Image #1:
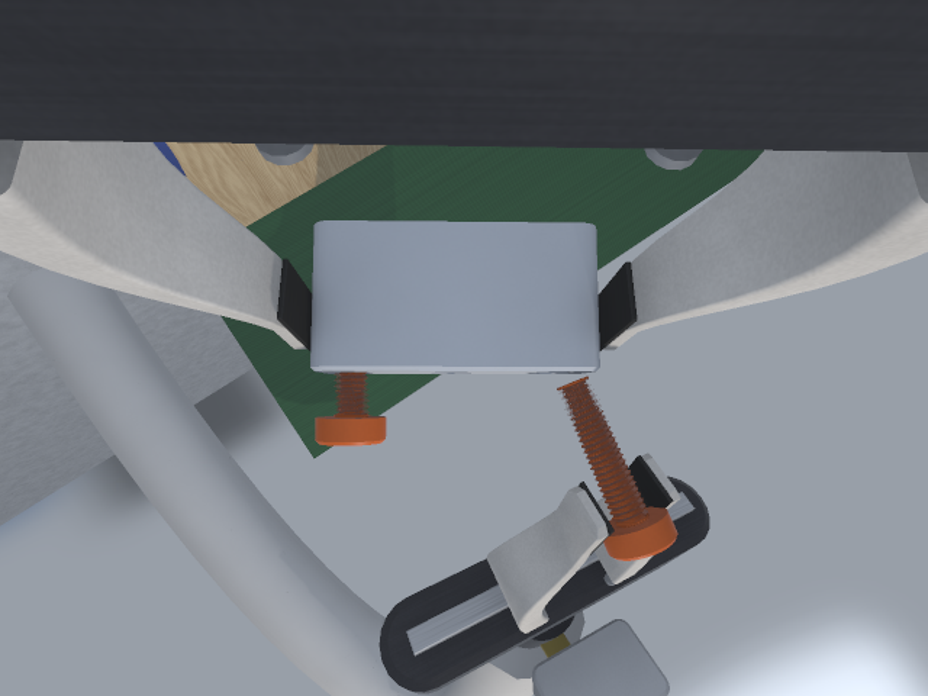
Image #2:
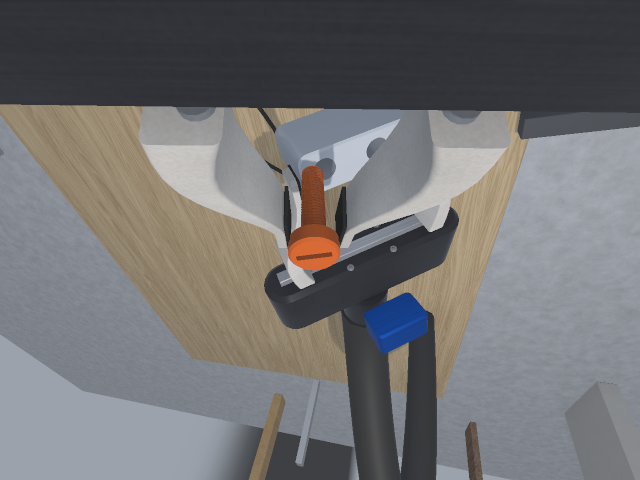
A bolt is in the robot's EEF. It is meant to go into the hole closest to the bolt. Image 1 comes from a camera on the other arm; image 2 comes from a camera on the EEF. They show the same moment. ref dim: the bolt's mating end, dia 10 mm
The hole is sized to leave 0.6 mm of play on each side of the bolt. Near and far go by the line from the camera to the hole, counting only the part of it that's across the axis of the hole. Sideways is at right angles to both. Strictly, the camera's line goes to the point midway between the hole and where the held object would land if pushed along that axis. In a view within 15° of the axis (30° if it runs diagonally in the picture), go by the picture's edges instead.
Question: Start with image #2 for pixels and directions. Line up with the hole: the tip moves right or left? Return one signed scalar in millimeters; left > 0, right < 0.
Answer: -5.7

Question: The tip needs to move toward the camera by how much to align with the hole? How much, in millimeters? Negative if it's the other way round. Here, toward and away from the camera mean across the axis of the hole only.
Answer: -4.3

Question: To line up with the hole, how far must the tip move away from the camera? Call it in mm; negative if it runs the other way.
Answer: 4.3
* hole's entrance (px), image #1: (549, 372)
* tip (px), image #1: (572, 382)
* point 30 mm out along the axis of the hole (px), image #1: (551, 482)
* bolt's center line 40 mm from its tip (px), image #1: (631, 519)
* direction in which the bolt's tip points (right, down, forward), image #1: [-0.37, -0.92, 0.16]
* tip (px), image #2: (312, 174)
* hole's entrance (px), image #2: (324, 169)
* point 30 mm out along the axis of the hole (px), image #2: (353, 202)
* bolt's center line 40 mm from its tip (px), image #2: (313, 240)
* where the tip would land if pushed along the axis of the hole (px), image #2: (310, 171)
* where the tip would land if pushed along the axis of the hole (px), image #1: (571, 373)

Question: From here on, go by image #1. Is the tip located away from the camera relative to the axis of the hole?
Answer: yes
